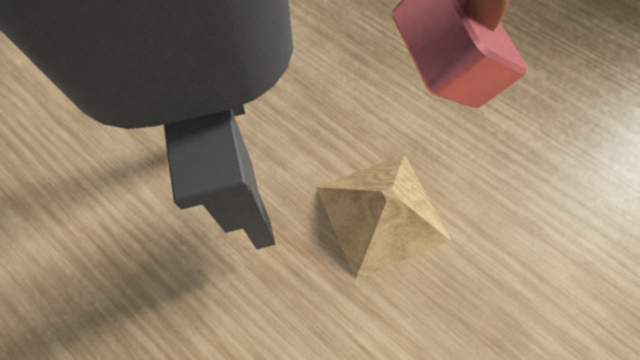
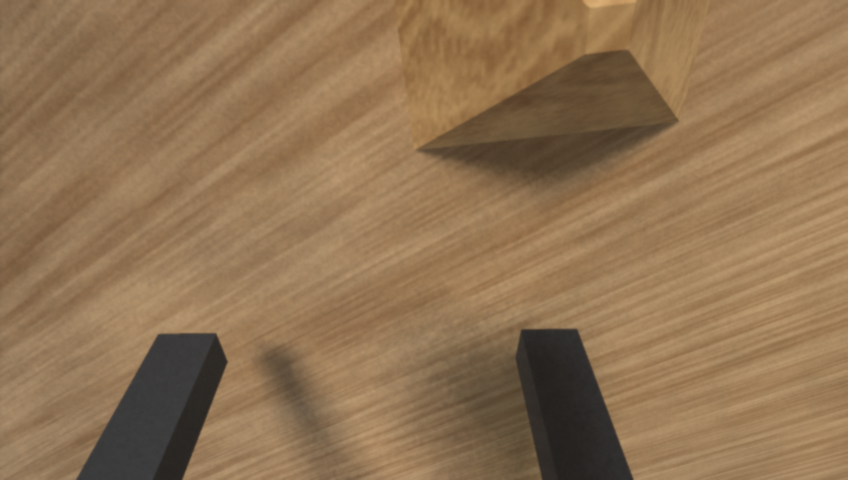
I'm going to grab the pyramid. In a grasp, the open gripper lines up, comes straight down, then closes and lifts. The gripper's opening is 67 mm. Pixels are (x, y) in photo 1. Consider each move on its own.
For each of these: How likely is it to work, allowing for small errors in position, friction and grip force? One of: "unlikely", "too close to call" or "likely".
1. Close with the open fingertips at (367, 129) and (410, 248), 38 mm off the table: unlikely
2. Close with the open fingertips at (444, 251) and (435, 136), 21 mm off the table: unlikely
